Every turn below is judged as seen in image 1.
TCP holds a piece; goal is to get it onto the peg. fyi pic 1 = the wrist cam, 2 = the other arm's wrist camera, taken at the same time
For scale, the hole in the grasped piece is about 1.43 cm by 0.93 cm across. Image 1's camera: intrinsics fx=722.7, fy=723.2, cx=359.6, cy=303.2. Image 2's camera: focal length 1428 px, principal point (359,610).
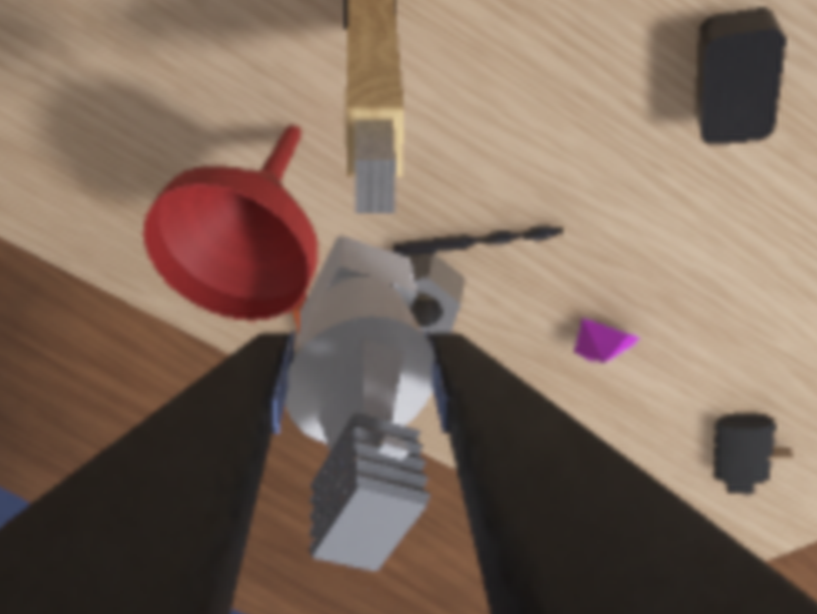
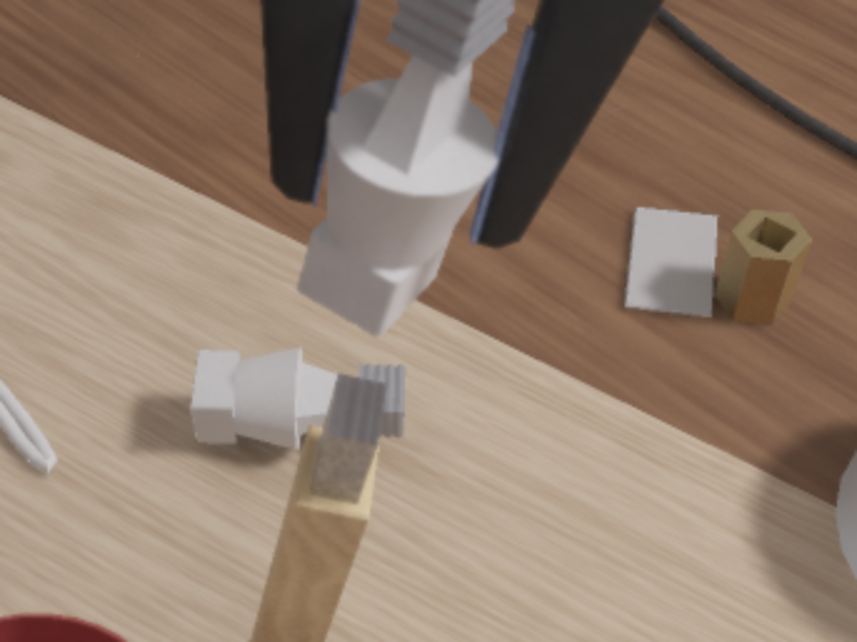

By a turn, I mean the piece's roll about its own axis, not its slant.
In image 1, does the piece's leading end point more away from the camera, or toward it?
Away
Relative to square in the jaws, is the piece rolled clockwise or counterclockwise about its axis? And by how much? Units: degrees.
Clockwise, 24°
